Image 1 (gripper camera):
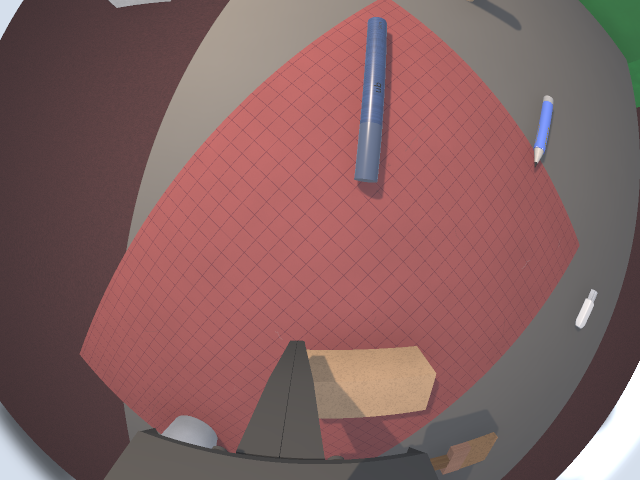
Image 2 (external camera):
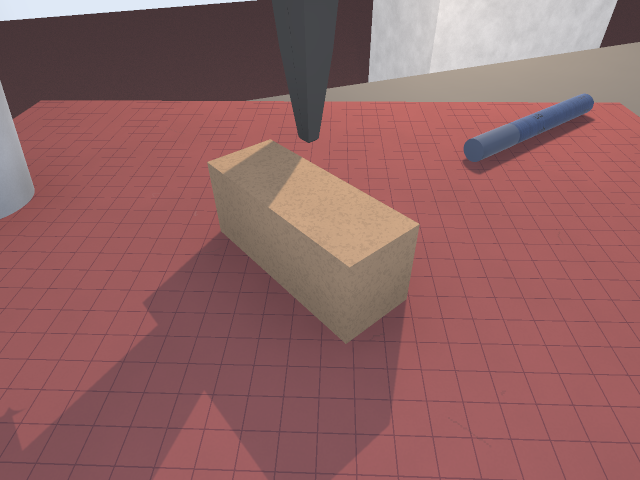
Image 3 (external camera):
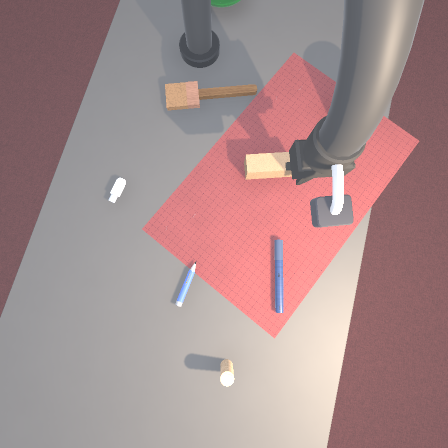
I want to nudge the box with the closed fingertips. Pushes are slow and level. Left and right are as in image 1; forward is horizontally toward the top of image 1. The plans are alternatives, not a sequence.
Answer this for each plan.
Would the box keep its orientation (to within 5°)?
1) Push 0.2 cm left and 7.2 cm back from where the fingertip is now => No.
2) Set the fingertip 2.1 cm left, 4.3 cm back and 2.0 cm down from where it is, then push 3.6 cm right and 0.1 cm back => Yes.
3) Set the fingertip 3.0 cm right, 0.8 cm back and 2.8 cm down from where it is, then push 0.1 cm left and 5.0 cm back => No.
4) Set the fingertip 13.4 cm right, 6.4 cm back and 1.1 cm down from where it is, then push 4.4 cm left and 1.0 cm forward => Yes.
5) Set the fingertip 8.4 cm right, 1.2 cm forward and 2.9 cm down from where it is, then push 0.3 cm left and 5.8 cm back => No.
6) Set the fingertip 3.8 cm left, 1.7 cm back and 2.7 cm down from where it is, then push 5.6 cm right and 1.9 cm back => Yes.
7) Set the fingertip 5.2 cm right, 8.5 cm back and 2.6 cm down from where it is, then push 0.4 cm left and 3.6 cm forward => Yes.
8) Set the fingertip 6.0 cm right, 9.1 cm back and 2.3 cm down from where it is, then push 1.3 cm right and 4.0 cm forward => No.
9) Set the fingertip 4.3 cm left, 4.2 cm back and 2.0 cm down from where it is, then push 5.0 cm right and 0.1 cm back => Yes.
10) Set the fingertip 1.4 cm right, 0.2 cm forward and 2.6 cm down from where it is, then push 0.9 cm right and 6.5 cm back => No.
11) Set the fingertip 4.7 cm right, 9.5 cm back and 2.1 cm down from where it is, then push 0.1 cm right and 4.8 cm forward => Yes.
